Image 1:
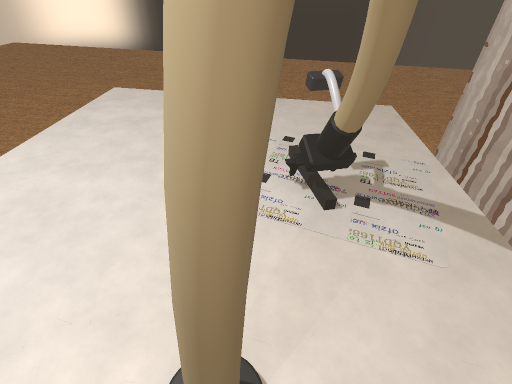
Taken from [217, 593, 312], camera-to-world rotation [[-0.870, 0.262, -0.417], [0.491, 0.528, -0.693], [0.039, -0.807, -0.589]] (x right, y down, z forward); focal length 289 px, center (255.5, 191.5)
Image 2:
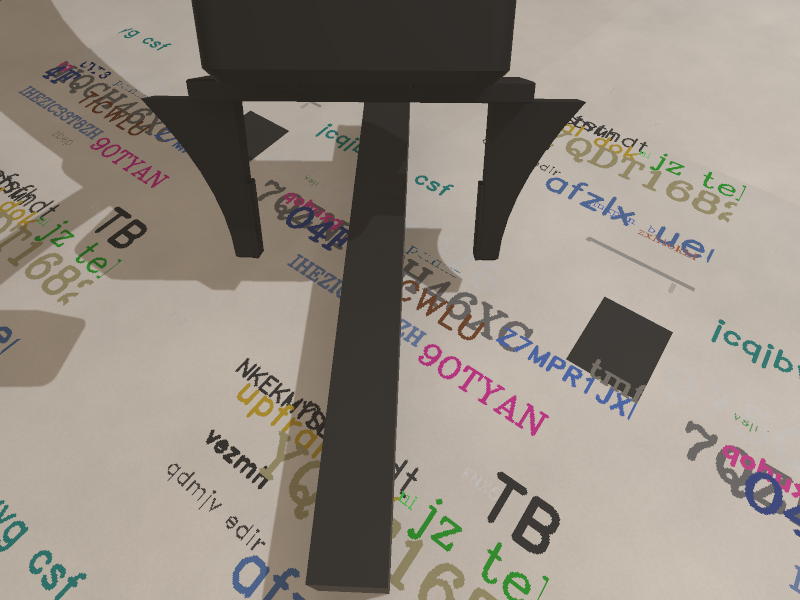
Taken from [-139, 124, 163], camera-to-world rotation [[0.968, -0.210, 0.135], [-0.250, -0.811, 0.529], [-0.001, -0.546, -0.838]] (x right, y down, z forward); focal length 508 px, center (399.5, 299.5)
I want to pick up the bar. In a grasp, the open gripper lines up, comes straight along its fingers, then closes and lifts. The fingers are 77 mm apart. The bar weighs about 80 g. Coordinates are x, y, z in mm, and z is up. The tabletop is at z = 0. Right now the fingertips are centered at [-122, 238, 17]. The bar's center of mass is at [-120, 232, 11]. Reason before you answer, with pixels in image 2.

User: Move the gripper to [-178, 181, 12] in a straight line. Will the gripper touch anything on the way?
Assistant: Path of the gripper's tip: [367, 256] to [223, 452]
Height above the table: 17 mm to 12 mm
After 55 mm, a finger hits the bar at [397, 346].
Answer: Yes
